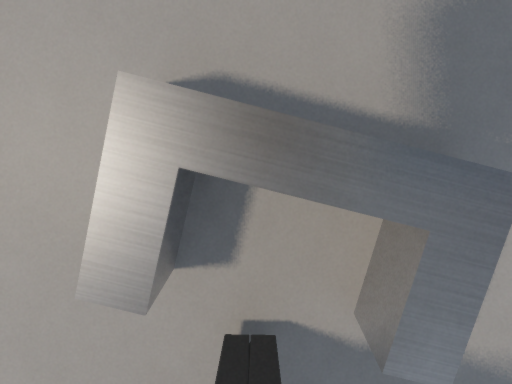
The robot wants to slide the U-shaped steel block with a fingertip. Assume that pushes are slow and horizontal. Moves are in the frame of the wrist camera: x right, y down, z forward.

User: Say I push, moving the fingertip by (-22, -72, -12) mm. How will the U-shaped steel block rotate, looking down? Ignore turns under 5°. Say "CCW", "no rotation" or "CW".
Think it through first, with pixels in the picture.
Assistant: The push goes from (250, 348) to (159, 72).
In the picture, it goes mostly up.
The center of mass is at (295, 200). Projected to the push's height, it's at (293, 194).
The push's line passes left of the center of mass.
Pushing up, left of the center of mass, turns it clockwise.
Answer: CW

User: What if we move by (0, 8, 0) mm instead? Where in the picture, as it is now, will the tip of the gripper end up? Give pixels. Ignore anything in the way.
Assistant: (250, 379)

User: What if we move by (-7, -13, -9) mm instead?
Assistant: (222, 311)
